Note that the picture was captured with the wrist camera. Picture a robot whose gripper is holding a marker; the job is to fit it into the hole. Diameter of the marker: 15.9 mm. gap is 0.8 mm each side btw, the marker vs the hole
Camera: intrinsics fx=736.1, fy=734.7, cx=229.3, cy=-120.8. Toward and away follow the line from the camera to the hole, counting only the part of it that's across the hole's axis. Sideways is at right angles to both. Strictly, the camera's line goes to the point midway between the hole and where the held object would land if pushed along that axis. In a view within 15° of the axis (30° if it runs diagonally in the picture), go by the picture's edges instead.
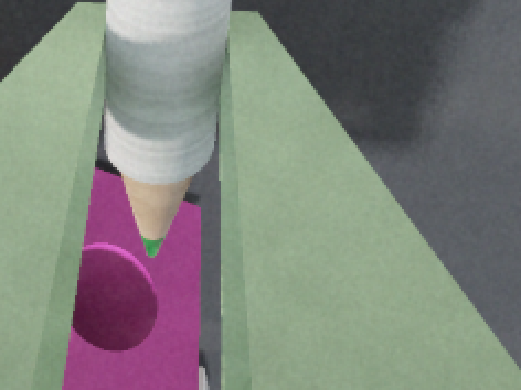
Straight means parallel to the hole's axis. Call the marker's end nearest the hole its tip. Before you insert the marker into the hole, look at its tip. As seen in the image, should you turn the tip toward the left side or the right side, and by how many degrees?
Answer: The left side, 20.5 degrees

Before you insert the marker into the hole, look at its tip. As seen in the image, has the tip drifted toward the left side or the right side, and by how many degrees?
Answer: The right side, 20.5 degrees

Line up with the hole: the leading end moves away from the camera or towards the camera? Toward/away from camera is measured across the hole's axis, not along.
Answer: Towards

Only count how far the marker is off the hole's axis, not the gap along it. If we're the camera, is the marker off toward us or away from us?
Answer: away from us

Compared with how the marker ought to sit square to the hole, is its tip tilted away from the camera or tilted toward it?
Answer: Away from the camera

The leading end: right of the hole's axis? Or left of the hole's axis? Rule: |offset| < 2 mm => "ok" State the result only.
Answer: ok

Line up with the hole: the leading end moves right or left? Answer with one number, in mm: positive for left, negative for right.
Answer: 1.1
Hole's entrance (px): (109, 294)
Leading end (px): (151, 252)
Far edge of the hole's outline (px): (137, 259)
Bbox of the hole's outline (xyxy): [59, 243, 157, 350]
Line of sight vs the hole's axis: 38.6 degrees
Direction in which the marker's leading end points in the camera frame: [-0.09, 0.88, 0.47]
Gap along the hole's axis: 9.1 mm
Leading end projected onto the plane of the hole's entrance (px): (127, 283)
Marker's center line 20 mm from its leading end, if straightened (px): (212, 175)
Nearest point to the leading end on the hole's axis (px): (134, 262)
